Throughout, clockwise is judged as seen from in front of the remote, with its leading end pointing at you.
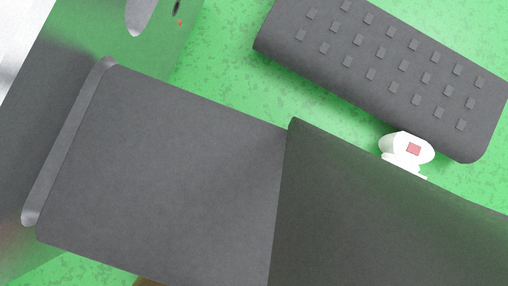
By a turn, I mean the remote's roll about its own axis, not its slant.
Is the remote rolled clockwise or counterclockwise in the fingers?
counterclockwise
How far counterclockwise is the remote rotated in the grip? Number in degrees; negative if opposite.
+23
